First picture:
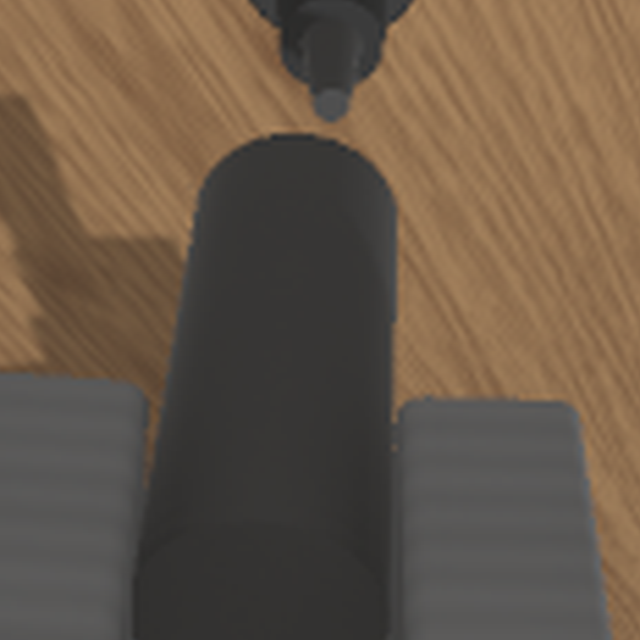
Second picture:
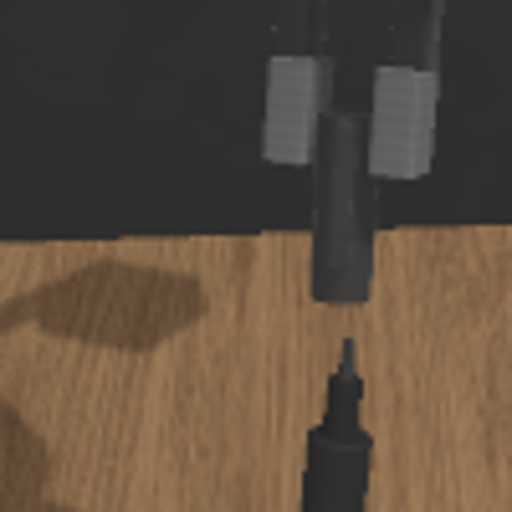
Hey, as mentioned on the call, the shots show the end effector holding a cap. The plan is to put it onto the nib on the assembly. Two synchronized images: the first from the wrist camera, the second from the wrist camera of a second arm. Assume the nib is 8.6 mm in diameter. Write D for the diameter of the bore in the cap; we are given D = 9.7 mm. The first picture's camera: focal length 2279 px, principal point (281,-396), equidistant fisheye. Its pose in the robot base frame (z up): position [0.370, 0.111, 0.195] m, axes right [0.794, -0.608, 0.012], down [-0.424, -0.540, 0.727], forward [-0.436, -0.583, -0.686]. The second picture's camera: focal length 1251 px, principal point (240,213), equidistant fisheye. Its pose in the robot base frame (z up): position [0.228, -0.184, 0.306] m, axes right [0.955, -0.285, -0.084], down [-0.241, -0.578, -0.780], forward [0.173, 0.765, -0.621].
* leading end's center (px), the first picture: (296,218)
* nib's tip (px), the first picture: (331,105)
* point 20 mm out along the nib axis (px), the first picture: (331,268)
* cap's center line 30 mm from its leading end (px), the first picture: (268,505)
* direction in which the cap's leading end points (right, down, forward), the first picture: [0.06, -0.29, 0.96]
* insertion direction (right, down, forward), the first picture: [0.02, -0.30, 0.95]
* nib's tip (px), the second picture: (349,339)
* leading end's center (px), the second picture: (339,298)
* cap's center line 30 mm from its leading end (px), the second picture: (347,158)
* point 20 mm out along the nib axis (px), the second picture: (358,250)
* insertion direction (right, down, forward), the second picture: [-0.07, 0.98, 0.19]
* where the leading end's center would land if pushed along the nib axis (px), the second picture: (335,341)
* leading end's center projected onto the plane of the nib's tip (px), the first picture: (298,142)
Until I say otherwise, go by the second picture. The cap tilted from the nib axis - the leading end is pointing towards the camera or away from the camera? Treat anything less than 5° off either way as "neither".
neither
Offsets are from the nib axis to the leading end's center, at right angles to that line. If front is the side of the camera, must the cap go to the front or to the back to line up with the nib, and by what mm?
To the back, 2 mm.
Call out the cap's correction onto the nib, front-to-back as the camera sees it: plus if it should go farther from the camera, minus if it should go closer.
+2 mm
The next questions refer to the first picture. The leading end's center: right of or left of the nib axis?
left
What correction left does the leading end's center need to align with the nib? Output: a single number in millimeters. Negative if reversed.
-2
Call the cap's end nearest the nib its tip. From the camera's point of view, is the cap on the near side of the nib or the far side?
The far side.
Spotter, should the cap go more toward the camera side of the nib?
Yes
